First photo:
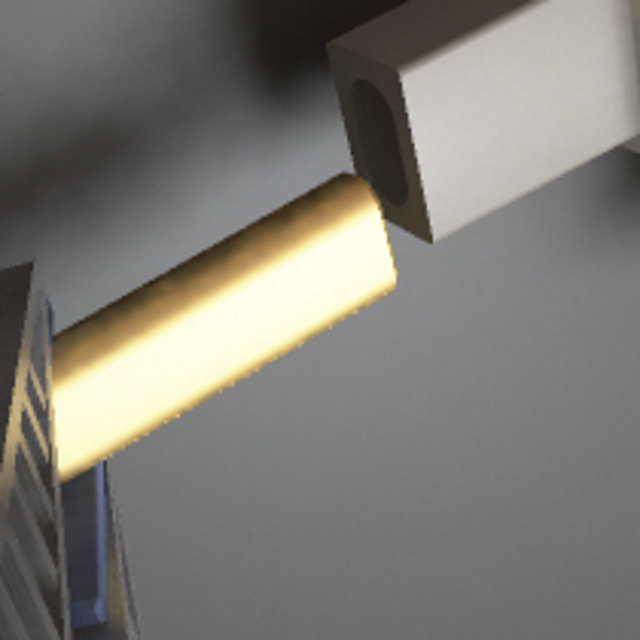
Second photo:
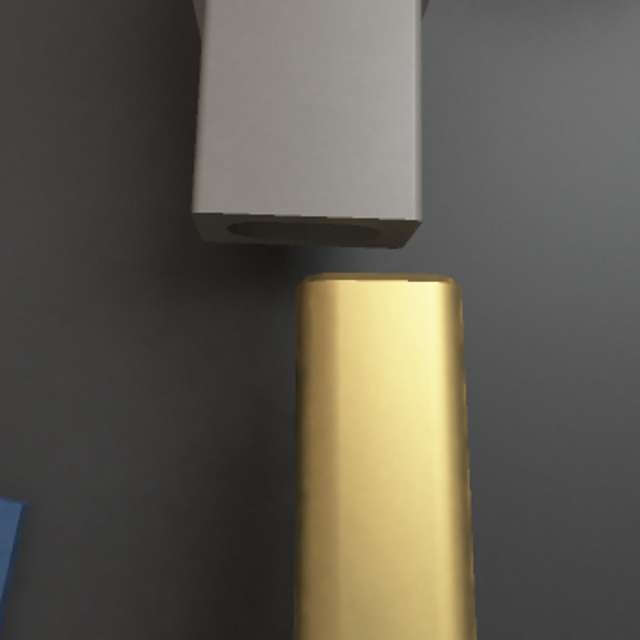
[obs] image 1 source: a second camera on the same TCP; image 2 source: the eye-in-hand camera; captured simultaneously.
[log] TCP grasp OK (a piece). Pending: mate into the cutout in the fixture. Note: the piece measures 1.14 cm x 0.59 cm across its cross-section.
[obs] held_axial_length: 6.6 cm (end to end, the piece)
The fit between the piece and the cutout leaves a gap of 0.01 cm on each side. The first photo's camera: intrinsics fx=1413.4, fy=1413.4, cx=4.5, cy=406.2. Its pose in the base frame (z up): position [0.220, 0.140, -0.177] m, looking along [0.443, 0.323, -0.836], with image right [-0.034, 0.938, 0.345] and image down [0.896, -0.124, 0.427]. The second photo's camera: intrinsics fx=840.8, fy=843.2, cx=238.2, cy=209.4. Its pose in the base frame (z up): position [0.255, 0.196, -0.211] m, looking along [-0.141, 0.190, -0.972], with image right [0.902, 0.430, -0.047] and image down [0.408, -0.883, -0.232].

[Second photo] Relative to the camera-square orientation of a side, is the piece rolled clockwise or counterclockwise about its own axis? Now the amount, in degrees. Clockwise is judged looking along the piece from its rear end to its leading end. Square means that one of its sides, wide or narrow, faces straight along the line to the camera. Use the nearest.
clockwise, 7 degrees
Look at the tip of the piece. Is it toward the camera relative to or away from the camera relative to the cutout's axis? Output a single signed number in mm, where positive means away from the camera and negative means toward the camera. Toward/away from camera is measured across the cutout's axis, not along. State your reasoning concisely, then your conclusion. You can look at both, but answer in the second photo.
The second photo: leading end at (377, 279), cutout at (303, 231)
The first photo: leading end at (372, 229), cutout at (379, 143)
Let g be the gap along the axis, d the offset away from the second photo's camera, and s the offset to the right in the second photo
s ≈ 5.4 mm
In the second photo it looks 3.2 mm out along the axis: 0.98 g + 0.21 d - 0.01 s = 3.2
In the first photo it looks 6.0 mm across the axis (down is positive): -0.44 d + 0.9 s = 6.0
Solving: g = 3.9 mm, d = -2.6 mm
Answer: -2.6
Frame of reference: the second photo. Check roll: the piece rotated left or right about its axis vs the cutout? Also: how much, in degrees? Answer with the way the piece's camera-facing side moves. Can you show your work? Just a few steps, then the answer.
Across its leading end, its midline runs from (306, 278) to (449, 280)
Matched to the cutout, that would run from (306, 278) to (449, 280)
So it's rolled about 0°
Answer: 0 degrees
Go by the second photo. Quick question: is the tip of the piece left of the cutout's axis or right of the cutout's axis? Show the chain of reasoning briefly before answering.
Leading end at (377, 279), cutout at (303, 231)
Gap along the axis ≈ 3.8 mm
Pushed straight in, it lands at (378, 226)
Its miss has a component of 74.3 px right
Scale that way ≈ 13.8 px/mm
Offset = 74.3 / 13.8 = 5.4 mm
Answer: right
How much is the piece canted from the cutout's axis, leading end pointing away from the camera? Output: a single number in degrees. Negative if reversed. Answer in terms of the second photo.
2
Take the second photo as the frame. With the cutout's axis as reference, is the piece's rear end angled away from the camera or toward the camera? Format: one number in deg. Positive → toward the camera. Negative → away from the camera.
2
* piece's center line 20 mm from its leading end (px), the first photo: (166, 348)
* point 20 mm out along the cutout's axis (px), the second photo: (295, 514)
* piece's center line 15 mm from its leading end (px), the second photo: (381, 506)
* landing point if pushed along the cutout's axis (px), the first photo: (411, 208)
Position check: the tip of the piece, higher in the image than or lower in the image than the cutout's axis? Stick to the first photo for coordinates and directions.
lower
